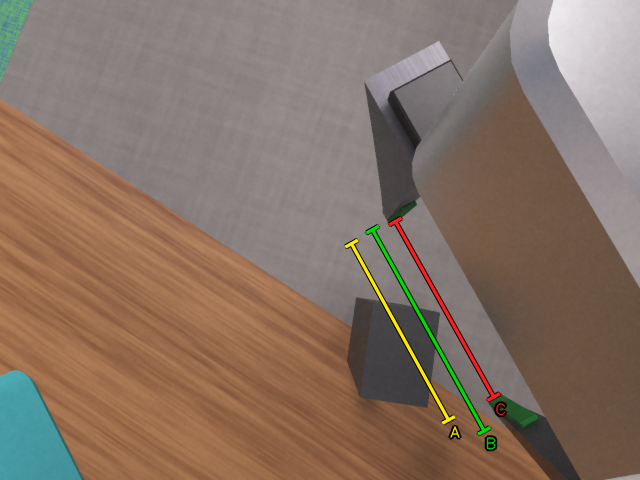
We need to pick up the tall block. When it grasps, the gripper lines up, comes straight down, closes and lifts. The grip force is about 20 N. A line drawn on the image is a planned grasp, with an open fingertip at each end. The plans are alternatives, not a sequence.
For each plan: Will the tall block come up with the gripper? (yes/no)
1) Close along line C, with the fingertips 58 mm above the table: no
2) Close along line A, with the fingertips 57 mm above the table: no
